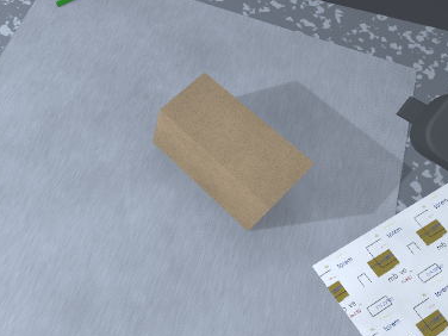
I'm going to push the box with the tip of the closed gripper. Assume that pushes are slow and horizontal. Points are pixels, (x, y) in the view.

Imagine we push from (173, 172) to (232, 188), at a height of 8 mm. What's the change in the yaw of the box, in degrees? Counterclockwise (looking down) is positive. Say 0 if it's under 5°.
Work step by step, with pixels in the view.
In the view, it goes mostly right.
The center of mass is at (226, 151). Projected to the push's height, it's at (220, 162).
The push's line passes below the center of mass.
Pushing right, below the center of mass, turns it counterclockwise.
Answer: 17
